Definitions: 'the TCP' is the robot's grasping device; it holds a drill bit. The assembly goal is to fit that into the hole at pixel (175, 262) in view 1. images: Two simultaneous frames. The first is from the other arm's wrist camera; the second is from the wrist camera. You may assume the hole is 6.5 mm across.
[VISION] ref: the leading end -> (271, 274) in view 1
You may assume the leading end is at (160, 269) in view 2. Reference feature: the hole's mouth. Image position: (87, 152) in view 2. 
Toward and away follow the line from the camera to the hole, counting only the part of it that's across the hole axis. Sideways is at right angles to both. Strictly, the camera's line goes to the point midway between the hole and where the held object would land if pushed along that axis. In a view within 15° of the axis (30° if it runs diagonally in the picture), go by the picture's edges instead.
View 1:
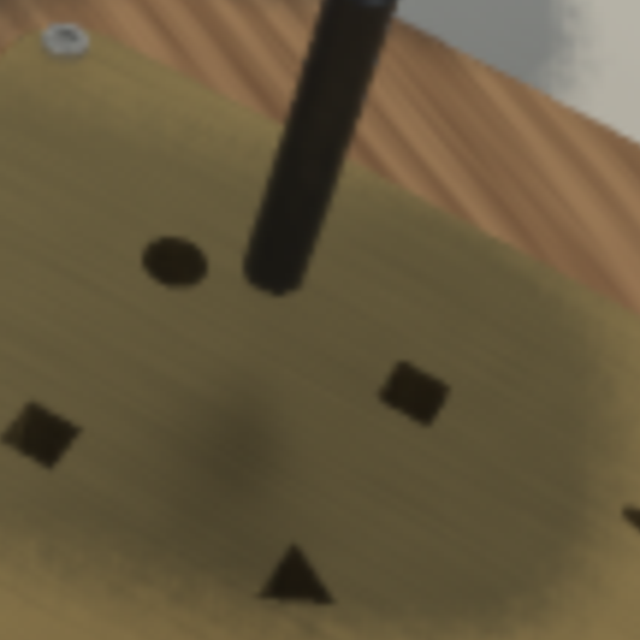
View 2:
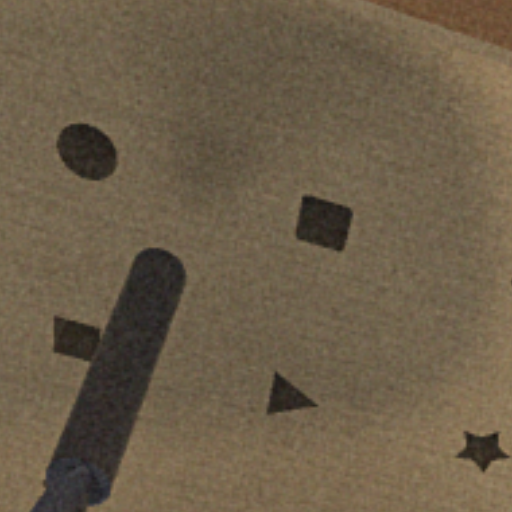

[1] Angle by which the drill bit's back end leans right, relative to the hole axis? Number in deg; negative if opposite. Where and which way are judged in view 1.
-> 0
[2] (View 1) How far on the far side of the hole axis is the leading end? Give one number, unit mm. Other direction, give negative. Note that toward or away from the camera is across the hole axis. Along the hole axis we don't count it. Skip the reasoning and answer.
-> -7.4
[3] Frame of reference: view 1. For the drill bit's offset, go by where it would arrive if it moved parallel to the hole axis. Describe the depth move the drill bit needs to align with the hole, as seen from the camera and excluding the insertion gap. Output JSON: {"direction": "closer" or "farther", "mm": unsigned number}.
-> {"direction": "farther", "mm": 7.4}
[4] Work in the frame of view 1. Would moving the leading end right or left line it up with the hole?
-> left
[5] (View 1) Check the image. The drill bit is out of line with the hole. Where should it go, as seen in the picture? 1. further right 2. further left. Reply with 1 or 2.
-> 2
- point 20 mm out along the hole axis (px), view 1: (215, 116)
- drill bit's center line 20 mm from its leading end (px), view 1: (322, 119)
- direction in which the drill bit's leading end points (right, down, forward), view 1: [-0.04, 0.62, 0.78]
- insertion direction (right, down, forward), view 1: [-0.04, 0.62, 0.78]
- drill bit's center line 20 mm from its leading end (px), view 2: (118, 380)
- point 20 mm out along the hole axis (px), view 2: (37, 250)
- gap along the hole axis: 10.3 mm
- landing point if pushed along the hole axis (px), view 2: (180, 219)
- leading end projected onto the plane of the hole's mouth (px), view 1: (248, 345)
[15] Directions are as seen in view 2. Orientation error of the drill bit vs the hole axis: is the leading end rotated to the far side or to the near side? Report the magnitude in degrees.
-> 0°
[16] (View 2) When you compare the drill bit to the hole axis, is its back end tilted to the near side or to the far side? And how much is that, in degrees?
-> 0°
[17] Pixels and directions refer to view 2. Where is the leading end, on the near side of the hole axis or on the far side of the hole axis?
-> far side
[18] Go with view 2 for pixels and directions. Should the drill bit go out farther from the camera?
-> No
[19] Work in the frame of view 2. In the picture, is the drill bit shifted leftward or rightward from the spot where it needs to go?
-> It's shifted rightward.
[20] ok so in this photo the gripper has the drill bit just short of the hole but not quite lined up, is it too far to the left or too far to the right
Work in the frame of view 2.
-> too far to the right
